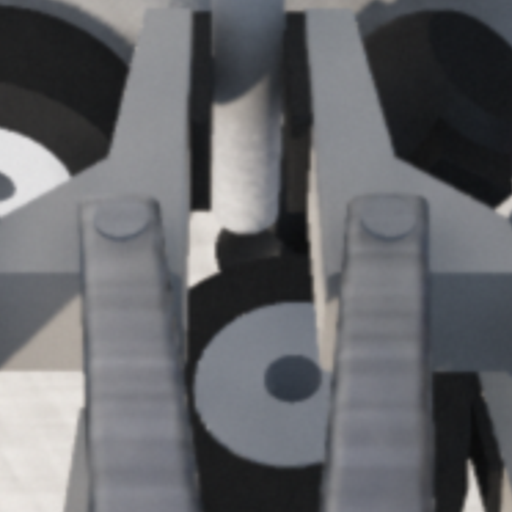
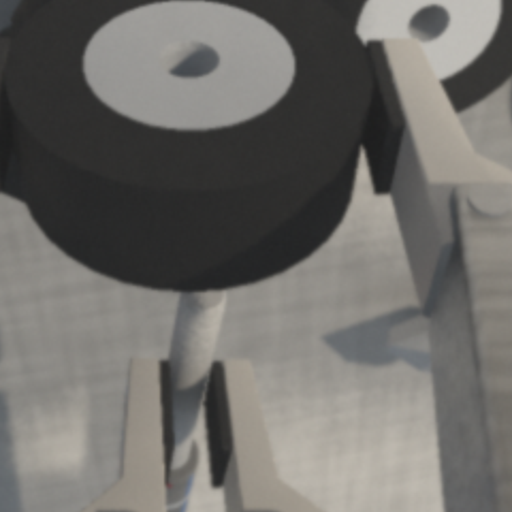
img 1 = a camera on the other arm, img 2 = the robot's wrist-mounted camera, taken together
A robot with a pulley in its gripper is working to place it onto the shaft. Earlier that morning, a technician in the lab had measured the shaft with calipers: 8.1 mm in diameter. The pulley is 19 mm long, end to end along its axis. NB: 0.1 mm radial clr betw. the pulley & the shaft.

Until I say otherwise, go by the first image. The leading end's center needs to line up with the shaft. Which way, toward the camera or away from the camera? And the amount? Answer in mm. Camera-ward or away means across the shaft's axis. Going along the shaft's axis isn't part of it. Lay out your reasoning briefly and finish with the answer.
The first image: leading end at (292, 378), shaft at (245, 213)
The second image: leading end at (187, 161), shaft at (204, 292)
Let g be the gap along the axis, d the offset away from the first image's camera, and s the offset to the right in the first image
s ≈ 7.0 mm
In the first image it looks 22.9 mm out along the axis: 0.72 g - 0.69 d + 0.02 s = 22.9
In the second image it looks 18.0 mm out along the axis: 0.63 g + 0.74 d - 0.23 s = 18.0
Solving: g = 31.4 mm, d = -0.2 mm
So: Away, 0.2 mm
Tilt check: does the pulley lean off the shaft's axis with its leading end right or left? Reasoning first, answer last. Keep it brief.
Leading end at (292, 378)
10 mm back along its center line: (298, 421)
If it were straight, that would be at (290, 421)
The difference has a component of 7.5 px right
At about 6.85 px/mm, that's 7.5 / 6.85 = 1.1 mm
Its tail end leans asin(1.1 / 10) = 6° that way, so its leading end points left
So: Left
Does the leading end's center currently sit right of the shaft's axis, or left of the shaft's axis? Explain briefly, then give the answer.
Leading end at (292, 378), shaft at (245, 213)
Gap along the axis ≈ 31.4 mm
Pushed straight on, it lands at (301, 217)
Its miss has a component of 55.7 px right
Scale that way ≈ 8.01 px/mm
Offset = 55.7 / 8.01 = 7.0 mm
So: Right
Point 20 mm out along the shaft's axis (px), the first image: (244, 320)
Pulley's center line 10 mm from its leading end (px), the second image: (188, 110)
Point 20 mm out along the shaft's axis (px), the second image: (221, 212)
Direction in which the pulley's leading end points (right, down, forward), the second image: [-0.01, 0.78, 0.63]
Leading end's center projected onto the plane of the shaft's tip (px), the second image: (164, 294)
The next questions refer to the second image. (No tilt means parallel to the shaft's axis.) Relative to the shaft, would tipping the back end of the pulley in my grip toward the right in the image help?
Yes
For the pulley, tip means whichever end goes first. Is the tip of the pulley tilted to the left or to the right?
The tip is tilted to the right.
